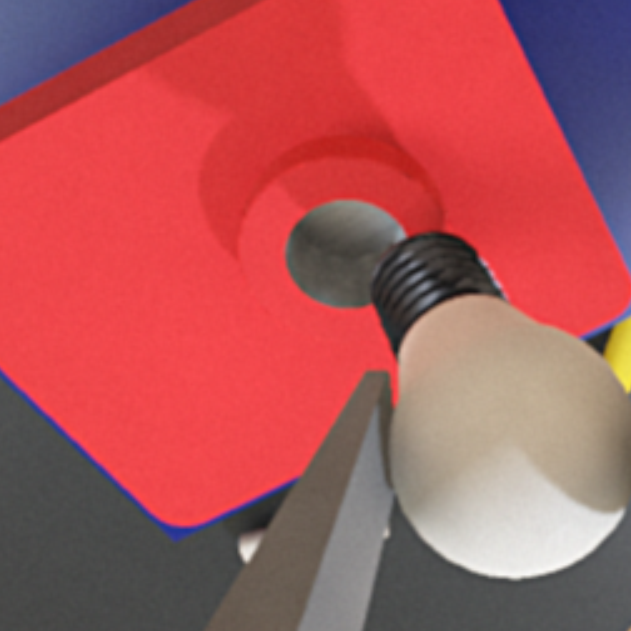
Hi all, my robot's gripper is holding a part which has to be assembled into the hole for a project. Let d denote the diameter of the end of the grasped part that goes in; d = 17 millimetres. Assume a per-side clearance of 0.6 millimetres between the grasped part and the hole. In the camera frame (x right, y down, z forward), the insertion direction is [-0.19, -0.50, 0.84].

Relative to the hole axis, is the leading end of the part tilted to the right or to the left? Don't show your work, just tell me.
left
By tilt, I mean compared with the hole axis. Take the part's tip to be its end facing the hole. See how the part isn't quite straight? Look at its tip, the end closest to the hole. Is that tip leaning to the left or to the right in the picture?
Left
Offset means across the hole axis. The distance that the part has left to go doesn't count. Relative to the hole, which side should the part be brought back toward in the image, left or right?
Left
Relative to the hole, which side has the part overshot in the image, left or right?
Right
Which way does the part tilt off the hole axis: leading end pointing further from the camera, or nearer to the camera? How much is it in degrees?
5° nearer
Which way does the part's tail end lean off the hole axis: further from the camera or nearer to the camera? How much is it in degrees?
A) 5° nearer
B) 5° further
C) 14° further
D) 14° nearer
B
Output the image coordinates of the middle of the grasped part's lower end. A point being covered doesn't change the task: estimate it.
[425, 279]
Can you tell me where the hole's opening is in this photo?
[348, 256]
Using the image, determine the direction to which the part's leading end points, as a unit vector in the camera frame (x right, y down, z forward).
[-0.39, -0.56, 0.73]
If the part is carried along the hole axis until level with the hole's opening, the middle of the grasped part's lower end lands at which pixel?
[421, 251]
